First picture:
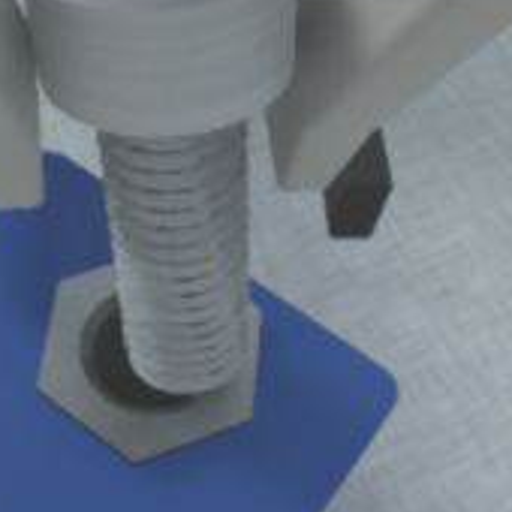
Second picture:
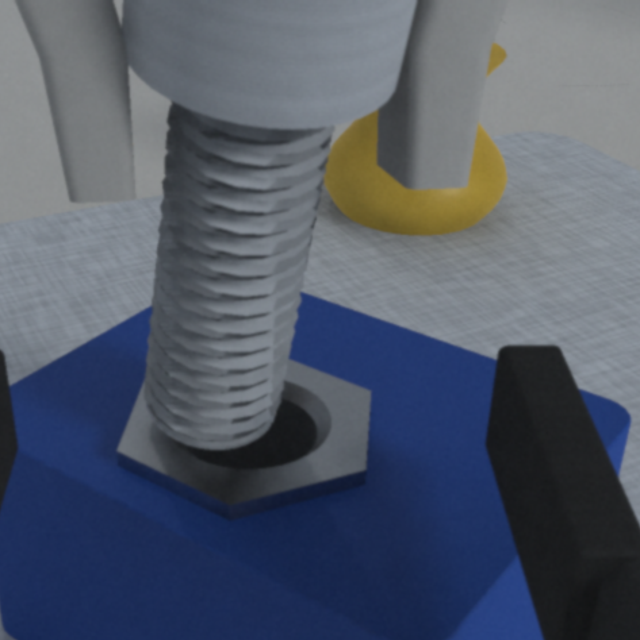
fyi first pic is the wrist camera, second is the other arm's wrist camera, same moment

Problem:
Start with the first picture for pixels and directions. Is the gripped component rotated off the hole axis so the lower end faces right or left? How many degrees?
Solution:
right, 9°
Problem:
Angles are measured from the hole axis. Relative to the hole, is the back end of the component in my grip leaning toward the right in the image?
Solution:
No
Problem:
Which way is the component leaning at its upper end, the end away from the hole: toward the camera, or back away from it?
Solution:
Back away from it
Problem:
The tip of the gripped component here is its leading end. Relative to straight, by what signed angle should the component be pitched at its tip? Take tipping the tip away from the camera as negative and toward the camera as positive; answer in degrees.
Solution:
-11°
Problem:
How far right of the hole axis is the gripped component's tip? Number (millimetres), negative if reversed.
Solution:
5.7
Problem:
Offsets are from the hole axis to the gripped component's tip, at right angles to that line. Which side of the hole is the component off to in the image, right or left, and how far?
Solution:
Right, 5.7 mm
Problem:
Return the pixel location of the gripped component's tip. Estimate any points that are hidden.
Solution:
(187, 347)
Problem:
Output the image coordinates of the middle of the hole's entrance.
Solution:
(152, 347)
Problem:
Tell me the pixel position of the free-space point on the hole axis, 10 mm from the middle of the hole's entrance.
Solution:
(155, 319)
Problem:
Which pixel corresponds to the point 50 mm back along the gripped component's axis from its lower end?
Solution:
(169, 97)
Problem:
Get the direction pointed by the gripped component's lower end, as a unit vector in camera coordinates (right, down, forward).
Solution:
[0.14, 0.70, 0.70]
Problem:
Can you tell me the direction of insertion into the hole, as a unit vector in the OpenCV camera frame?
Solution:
[0.02, 0.54, 0.84]
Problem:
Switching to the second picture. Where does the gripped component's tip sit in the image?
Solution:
(210, 403)
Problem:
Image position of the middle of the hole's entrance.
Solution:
(249, 419)
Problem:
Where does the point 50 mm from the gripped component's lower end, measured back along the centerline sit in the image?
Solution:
(254, 100)
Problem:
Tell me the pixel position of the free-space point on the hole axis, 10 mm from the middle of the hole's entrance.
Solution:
(249, 361)
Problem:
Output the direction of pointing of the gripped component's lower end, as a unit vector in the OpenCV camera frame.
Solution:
[-0.13, 0.71, 0.69]
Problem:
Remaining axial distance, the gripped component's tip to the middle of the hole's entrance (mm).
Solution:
2.3 mm
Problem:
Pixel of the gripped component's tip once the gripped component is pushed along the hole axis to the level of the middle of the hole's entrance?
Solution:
(211, 416)
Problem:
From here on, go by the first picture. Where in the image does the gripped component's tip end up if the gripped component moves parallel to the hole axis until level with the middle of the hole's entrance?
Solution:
(186, 353)
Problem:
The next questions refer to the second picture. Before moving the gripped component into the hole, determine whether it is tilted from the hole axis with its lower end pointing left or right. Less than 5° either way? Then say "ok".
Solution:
left
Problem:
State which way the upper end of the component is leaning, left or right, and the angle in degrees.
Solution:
Right, 7 degrees
